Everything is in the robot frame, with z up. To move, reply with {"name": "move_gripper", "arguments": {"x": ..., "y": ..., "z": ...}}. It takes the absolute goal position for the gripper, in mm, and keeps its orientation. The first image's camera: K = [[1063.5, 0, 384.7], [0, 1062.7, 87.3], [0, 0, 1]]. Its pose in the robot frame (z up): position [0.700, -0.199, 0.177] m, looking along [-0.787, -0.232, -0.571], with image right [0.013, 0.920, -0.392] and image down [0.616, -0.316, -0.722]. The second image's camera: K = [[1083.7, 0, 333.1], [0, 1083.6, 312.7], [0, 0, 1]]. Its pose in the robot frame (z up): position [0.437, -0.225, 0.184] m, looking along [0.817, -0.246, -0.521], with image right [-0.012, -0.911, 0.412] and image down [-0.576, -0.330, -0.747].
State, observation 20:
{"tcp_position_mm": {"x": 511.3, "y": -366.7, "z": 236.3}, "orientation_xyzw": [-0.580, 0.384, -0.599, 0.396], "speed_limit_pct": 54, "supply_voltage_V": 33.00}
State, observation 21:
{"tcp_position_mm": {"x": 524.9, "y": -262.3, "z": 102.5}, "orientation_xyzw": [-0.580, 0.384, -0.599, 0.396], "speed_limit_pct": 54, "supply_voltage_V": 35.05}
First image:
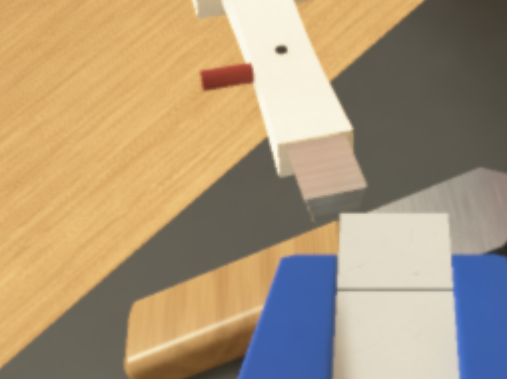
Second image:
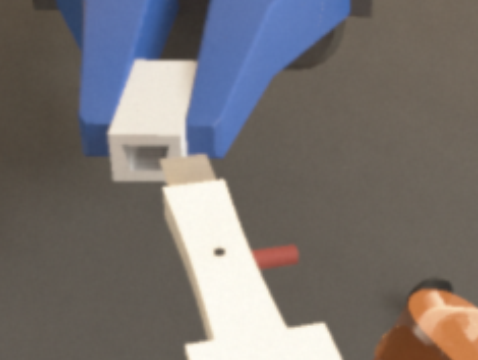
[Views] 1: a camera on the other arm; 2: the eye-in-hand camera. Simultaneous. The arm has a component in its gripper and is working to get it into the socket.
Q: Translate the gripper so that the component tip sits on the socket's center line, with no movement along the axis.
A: {"name": "move_gripper", "arguments": {"x": 525.0, "y": -256.1, "z": 98.9}}
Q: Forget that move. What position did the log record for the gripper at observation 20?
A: {"x": 511.3, "y": -366.7, "z": 236.3}
